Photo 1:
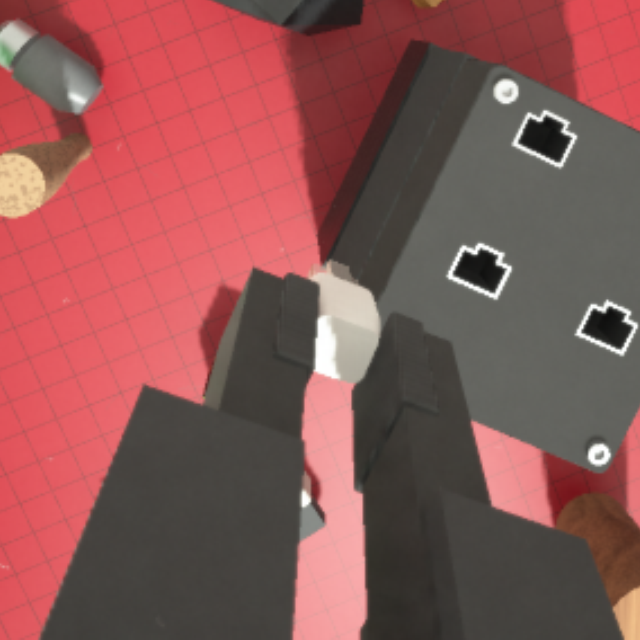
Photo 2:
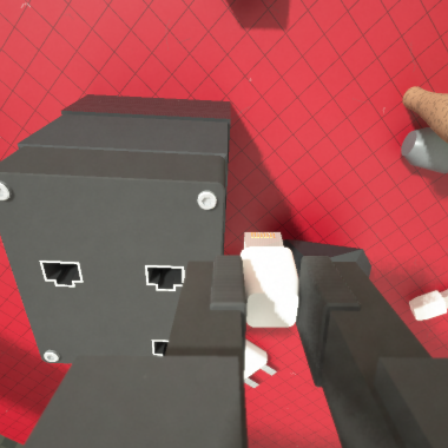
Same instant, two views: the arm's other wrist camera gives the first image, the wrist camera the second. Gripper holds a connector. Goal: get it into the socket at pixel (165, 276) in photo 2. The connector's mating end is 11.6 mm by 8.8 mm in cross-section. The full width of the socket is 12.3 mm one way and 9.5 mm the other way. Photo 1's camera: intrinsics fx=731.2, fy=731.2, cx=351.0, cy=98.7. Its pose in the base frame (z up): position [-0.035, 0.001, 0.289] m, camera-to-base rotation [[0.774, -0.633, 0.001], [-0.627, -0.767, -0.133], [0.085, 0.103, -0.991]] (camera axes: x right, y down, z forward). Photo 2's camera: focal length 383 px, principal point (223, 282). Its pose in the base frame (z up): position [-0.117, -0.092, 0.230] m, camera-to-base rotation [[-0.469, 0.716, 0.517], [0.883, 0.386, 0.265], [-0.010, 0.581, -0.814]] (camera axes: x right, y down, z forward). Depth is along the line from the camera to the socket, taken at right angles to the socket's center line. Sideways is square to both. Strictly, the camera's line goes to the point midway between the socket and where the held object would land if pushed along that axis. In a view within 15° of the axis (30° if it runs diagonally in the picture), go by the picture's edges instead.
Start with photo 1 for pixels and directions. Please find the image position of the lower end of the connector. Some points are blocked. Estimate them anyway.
(330, 283)
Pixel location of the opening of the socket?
(479, 272)
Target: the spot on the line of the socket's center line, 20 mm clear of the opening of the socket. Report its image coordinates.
(503, 302)
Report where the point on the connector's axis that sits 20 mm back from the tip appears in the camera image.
(335, 316)
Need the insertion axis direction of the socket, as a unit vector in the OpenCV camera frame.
[-0.08, -0.10, 0.99]
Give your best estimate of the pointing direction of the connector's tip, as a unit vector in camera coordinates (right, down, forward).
[-0.08, -0.10, 0.99]
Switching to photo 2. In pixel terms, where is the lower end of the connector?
(261, 240)
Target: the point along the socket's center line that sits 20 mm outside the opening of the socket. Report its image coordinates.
(156, 311)
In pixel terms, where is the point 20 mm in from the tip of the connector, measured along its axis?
(266, 275)
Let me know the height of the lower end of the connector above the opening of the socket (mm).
1.7
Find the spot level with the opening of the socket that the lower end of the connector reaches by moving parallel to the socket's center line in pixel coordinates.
(261, 238)
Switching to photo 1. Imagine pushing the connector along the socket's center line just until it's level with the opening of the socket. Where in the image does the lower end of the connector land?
(329, 280)
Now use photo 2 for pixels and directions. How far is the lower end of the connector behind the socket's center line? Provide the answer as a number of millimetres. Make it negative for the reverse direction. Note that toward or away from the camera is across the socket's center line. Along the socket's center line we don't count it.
-18.0
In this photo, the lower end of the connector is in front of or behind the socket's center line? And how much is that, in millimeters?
18.0 mm in front
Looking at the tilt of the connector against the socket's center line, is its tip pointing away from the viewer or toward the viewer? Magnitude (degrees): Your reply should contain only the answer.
0°
